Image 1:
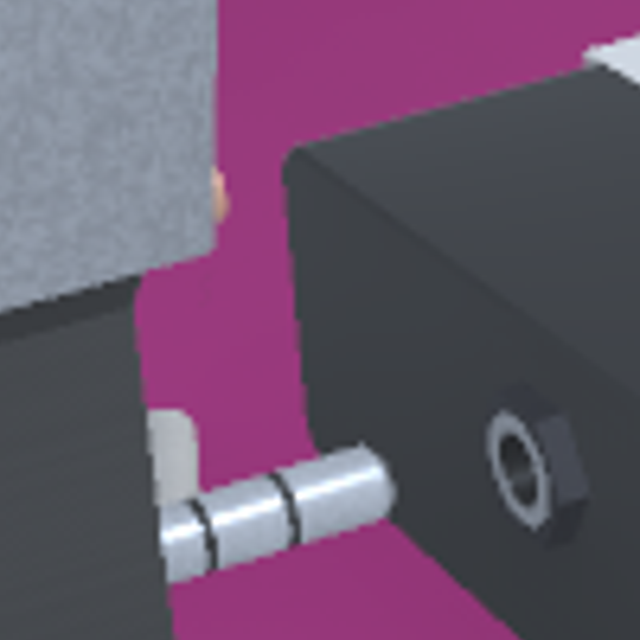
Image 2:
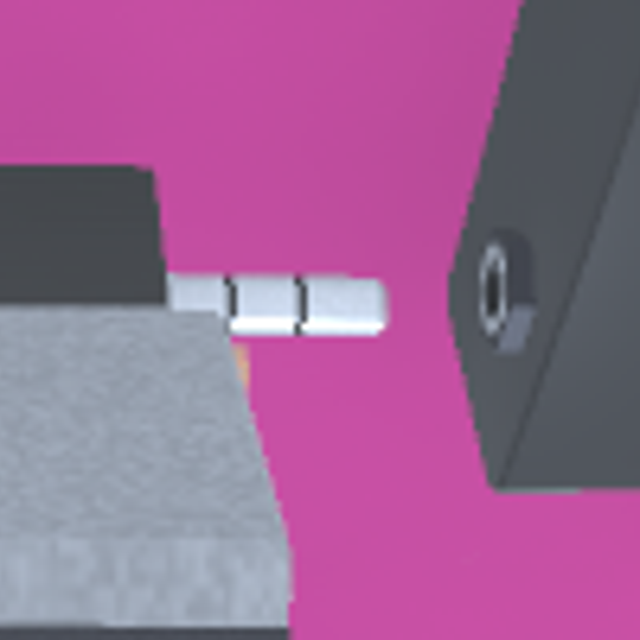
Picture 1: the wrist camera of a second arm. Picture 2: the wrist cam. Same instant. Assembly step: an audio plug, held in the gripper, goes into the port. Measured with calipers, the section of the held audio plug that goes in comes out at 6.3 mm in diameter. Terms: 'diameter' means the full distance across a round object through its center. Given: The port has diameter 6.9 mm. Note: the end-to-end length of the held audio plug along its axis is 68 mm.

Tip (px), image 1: [380, 479]
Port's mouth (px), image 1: [518, 469]
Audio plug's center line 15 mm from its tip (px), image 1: [218, 528]
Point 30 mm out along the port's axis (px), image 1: [199, 568]
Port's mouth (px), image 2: [493, 288]
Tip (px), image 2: [383, 307]
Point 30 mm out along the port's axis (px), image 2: [224, 283]
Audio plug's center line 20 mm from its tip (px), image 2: [198, 304]
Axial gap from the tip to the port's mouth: 12.9 mm
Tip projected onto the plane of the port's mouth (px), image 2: [498, 309]
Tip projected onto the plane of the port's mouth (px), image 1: [516, 437]
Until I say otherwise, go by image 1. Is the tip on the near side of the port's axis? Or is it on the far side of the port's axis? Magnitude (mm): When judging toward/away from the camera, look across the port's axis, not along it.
Near side, 1.7 mm
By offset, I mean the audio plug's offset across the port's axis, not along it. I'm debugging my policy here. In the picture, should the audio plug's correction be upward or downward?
Downward
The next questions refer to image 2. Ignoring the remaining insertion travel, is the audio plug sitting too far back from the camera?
No.
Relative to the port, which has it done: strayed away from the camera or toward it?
toward
